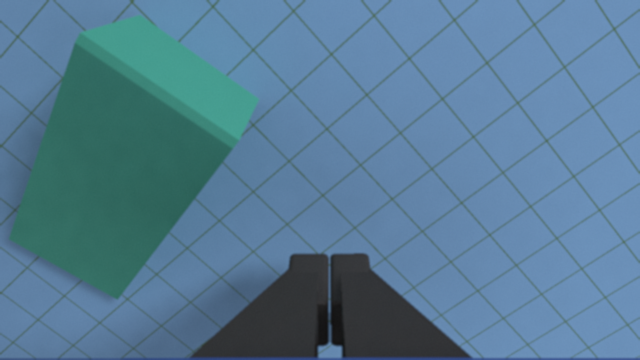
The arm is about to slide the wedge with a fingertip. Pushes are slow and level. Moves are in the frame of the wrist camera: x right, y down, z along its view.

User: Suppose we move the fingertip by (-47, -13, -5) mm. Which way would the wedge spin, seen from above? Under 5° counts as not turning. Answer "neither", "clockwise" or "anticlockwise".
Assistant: clockwise
